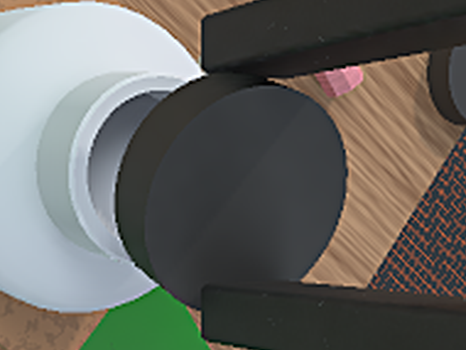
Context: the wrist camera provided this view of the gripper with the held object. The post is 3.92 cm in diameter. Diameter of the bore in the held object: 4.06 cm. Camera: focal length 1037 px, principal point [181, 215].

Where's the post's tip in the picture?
[160, 171]

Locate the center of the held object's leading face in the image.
[216, 183]

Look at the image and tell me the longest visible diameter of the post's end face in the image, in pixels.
188

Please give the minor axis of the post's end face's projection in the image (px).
163

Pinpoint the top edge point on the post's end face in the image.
[176, 78]

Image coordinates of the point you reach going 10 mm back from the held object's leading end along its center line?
[245, 200]

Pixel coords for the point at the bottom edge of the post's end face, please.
[144, 264]

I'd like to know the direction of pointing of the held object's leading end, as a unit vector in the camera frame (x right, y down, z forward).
[-0.50, -0.34, 0.80]

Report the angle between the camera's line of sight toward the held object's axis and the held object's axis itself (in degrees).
38

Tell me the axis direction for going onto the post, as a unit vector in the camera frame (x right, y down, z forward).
[-0.51, -0.12, 0.85]

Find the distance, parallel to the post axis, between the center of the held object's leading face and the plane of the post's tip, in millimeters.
15.3 mm

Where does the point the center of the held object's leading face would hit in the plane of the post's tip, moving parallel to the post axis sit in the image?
[175, 176]

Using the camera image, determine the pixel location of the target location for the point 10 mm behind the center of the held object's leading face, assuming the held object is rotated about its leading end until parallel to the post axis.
[246, 188]

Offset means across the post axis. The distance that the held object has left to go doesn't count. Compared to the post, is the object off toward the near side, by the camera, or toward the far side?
Toward the far side, 3.7 mm.

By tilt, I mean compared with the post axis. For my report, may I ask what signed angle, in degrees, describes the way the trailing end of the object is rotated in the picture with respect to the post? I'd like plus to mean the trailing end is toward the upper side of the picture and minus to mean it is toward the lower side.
-13°

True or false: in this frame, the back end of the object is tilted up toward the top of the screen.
False
